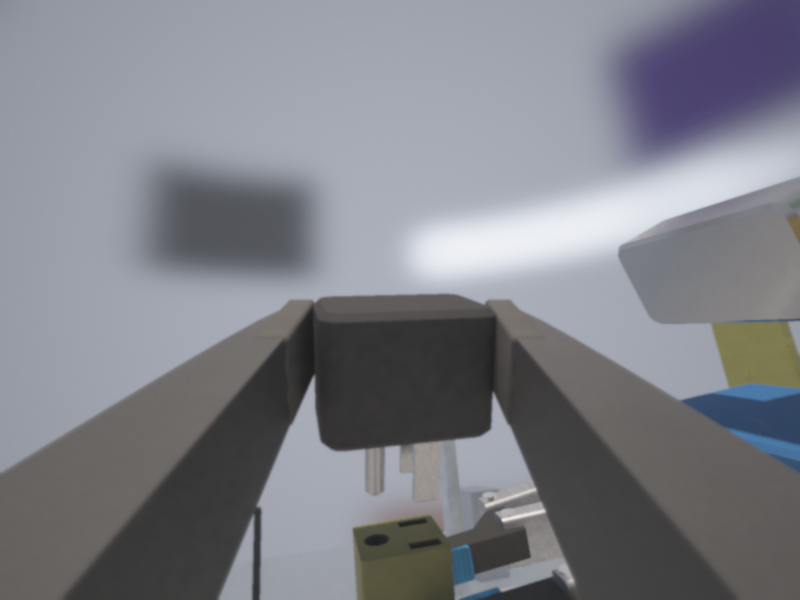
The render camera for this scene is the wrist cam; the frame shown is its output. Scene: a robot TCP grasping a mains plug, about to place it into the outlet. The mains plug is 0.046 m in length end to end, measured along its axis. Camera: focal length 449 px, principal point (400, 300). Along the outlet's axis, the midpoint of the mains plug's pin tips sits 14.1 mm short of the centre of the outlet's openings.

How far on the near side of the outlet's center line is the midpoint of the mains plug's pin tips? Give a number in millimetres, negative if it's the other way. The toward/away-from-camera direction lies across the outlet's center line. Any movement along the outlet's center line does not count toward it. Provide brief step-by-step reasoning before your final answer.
Tip at (398, 487), outlet at (399, 535)
Gap along the axis ≈ 14.1 mm
Pushed straight in, it lands at (402, 547)
Its miss has a component of 11.6 px to the near side
Scale that way ≈ 1.9 px/mm
Offset = 11.6 / 1.9 = 6.1 mm
So: +6.1

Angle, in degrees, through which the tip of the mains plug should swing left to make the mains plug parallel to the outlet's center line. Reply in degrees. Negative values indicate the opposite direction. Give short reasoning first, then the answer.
Tip at (398, 487)
30 mm back along its center line: (399, 369)
If it were straight, that would be at (390, 364)
The difference has a component of 8.9 px right
At about 4.14 px/mm, that's 8.9 / 4.14 = 2.1 mm
Its rear end leans asin(2.1 / 30) = 4° that way, so its tip points left
So: -4

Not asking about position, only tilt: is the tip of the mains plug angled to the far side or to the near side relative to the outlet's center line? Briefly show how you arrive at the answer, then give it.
If it were straight, the mains plug would be seen about 71° from end-on
It's seen about 59° from end-on
Its rear end leans 71 - 59 = 12° to the near side, so its tip points to the far side
So: Far side

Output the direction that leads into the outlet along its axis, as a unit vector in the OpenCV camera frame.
[0.07, 1.00, -0.06]

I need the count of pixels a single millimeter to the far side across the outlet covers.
1.8

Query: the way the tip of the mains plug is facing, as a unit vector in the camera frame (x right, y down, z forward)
[-0.01, 0.99, 0.15]
